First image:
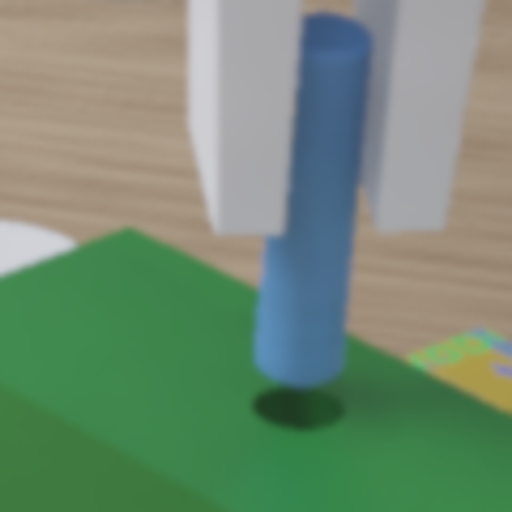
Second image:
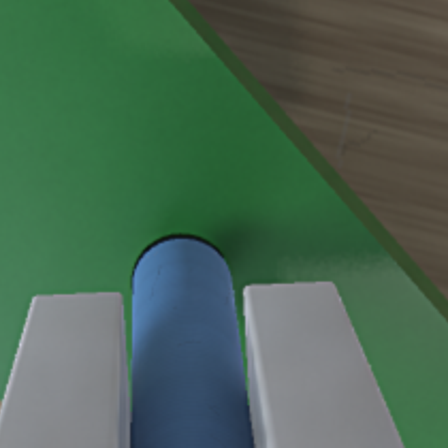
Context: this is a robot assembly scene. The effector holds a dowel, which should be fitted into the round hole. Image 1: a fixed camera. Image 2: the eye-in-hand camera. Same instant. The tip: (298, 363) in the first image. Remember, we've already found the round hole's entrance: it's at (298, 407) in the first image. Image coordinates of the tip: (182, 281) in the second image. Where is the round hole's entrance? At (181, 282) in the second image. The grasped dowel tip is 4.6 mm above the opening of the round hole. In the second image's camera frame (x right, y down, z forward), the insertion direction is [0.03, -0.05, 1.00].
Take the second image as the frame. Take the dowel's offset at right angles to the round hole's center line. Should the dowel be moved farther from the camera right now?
Yes
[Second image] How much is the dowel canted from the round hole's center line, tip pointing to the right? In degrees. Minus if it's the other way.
1
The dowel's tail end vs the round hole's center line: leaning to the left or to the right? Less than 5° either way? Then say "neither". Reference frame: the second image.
neither
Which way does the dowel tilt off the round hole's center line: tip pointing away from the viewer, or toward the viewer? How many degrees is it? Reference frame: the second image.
toward, 9°
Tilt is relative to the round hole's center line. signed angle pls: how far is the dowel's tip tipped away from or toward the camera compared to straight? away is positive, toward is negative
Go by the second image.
-9°
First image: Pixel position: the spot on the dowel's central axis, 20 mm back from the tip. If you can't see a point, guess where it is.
(312, 209)
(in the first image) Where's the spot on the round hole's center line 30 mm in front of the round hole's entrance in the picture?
(315, 154)
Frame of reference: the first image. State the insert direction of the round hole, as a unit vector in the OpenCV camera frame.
[0.01, 0.92, 0.39]
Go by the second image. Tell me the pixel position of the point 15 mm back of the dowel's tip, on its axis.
(186, 359)
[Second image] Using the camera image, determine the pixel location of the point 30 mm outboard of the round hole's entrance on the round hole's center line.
(193, 397)
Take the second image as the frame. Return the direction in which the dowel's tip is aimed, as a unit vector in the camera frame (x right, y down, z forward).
[0.03, -0.20, 0.98]
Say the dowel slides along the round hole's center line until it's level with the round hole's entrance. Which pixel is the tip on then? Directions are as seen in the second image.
(180, 268)
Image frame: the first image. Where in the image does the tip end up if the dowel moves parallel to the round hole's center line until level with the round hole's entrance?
(296, 401)
